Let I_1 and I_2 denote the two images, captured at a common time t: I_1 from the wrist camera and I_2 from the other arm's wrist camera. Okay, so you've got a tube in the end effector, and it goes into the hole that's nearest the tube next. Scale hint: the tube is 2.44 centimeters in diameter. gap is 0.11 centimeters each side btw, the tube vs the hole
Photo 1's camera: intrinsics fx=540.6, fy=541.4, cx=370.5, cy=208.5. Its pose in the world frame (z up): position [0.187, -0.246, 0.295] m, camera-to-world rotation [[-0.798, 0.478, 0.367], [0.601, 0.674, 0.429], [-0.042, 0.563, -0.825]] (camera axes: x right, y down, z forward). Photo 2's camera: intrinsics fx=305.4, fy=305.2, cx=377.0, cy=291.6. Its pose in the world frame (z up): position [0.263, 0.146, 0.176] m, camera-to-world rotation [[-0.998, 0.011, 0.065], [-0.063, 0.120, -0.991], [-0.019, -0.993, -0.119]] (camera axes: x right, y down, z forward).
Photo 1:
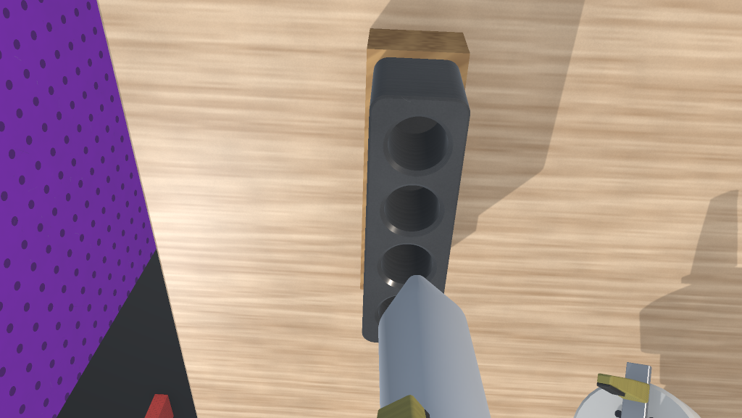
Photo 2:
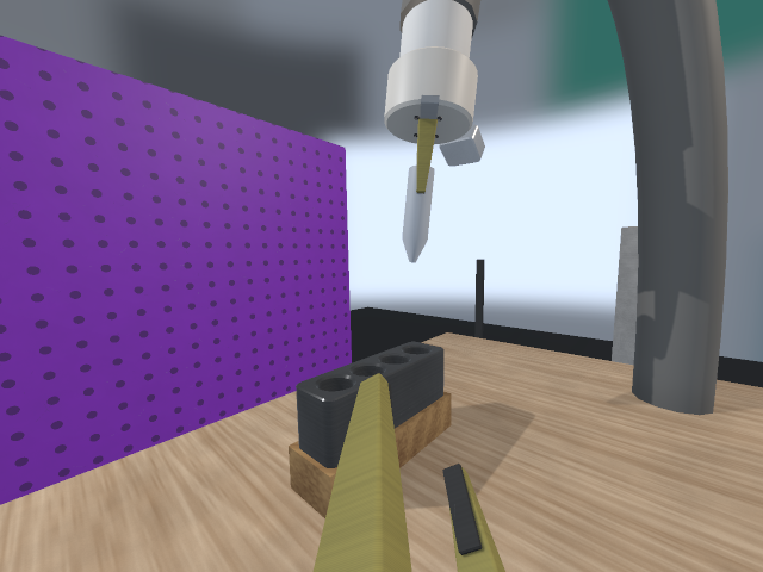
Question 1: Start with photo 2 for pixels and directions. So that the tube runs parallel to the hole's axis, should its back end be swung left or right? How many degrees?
6 degrees left
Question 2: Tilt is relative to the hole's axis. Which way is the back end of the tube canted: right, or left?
It's canted right.
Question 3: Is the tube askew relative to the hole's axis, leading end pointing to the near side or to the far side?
near side
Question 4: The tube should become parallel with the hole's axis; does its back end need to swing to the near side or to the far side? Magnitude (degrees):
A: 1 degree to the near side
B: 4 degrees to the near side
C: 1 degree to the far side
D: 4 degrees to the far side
B
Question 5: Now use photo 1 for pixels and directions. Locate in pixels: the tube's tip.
(416, 283)
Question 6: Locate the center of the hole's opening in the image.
(417, 146)
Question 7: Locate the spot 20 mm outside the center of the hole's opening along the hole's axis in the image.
(419, 169)
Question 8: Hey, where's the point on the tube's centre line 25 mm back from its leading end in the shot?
(423, 337)
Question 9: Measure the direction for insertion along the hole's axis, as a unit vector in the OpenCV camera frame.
[0.04, -0.56, 0.83]
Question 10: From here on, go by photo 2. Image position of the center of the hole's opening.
(416, 349)
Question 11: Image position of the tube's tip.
(412, 262)
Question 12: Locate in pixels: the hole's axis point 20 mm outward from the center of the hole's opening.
(416, 329)
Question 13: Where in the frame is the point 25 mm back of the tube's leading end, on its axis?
(415, 236)
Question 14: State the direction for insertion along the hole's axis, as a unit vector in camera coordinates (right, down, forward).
[0.02, 0.99, 0.12]
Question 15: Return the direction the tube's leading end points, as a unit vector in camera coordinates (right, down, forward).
[-0.09, 0.99, 0.06]
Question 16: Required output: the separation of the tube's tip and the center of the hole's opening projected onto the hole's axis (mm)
86.2
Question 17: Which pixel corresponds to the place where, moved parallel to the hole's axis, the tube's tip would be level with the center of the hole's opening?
(412, 349)
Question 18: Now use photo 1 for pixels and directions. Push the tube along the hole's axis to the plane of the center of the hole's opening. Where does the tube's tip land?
(411, 150)
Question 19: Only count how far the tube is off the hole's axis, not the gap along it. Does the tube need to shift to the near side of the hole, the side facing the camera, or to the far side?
near
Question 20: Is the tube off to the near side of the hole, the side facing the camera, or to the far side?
far
